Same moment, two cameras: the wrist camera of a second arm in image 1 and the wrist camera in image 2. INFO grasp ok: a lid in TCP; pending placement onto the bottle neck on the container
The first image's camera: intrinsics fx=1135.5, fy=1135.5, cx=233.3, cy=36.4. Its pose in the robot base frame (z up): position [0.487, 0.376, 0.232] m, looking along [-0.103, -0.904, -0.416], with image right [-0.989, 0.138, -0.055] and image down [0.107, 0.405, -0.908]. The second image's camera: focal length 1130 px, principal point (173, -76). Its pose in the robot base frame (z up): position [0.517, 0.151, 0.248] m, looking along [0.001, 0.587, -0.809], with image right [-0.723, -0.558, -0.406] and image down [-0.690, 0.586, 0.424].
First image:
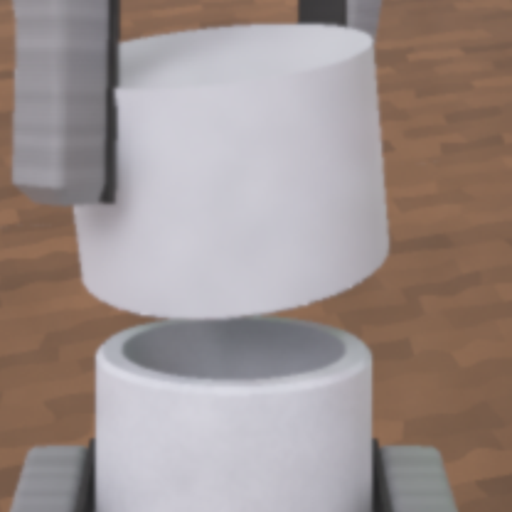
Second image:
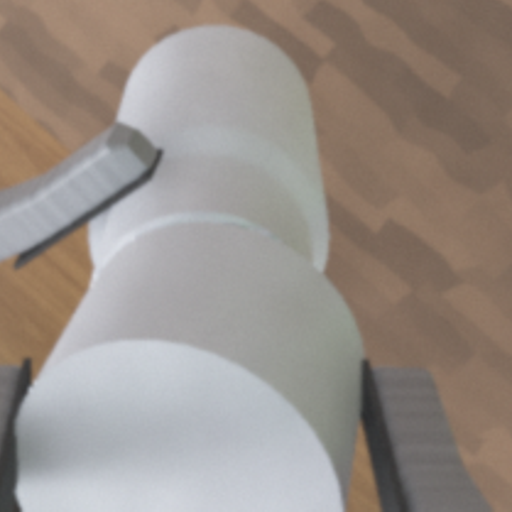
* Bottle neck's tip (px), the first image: (233, 346)
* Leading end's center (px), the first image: (235, 256)
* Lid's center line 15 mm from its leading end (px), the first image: (222, 134)
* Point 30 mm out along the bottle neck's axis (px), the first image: (233, 88)
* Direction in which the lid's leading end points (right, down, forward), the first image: [0.10, 0.98, 0.17]
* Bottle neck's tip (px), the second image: (202, 321)
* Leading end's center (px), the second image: (220, 350)
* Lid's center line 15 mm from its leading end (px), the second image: (192, 430)
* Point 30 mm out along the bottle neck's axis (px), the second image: (191, 474)
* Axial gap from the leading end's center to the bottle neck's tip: 10 mm
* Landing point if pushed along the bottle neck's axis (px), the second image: (222, 308)
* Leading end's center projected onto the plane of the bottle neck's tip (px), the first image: (235, 338)
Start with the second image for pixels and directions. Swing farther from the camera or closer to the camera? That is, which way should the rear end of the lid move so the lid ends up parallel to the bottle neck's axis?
Closer
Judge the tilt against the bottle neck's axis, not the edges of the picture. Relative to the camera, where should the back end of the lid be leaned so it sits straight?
Toward the camera
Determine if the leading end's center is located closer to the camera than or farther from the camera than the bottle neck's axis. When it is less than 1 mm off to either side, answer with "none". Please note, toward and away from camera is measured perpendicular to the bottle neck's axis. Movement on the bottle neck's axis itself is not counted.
Closer
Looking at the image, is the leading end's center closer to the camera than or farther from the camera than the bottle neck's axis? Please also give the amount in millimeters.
2 mm closer
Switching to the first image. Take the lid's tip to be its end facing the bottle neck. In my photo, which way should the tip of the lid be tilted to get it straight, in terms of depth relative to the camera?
Toward the camera
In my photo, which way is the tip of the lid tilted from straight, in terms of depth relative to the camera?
Away from the camera
